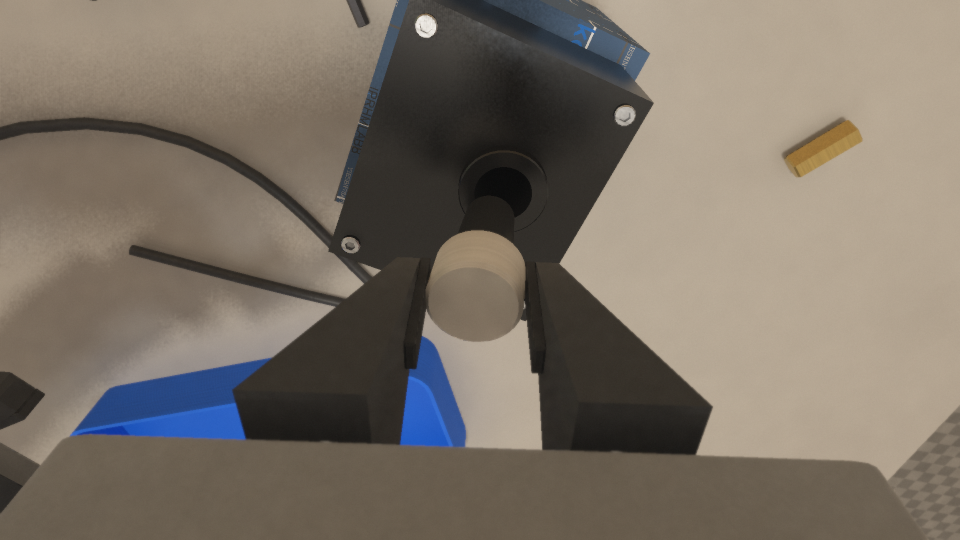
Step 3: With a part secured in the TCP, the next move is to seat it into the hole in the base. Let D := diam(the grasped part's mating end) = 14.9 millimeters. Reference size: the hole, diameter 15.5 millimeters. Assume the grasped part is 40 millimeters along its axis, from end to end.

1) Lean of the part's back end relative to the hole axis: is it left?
Yes

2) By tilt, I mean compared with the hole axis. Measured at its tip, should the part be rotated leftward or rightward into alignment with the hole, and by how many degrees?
Leftward, 5°

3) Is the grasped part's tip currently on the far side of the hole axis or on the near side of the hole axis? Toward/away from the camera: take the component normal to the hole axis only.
Far side

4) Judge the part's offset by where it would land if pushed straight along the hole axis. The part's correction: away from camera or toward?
Toward the camera.

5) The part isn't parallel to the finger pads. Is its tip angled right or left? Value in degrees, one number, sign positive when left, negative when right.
-5

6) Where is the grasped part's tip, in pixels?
(489, 218)

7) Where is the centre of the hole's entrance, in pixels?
(503, 194)

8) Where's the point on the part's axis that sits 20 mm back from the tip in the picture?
(482, 256)

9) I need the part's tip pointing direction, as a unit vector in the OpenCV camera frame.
[0.10, -0.53, 0.84]

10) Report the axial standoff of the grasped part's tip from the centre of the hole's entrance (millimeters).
4.1 mm

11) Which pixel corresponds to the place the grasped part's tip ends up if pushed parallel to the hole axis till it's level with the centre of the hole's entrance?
(489, 211)

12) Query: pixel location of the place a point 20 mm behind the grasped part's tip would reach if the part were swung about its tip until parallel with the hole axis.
(489, 256)
